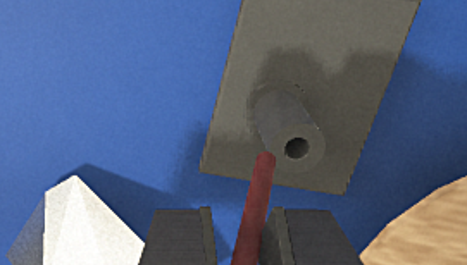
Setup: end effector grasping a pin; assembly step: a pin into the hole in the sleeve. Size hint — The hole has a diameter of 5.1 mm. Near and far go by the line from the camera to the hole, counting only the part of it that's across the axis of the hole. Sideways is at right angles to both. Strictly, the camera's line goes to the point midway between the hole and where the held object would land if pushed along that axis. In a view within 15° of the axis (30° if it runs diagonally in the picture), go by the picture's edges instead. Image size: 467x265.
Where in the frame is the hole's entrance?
x=297, y=148
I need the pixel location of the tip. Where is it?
x=266, y=160
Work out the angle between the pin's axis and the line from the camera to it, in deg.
24°
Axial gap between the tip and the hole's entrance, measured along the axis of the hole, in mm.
7 mm
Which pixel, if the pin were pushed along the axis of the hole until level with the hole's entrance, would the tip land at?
x=260, y=148
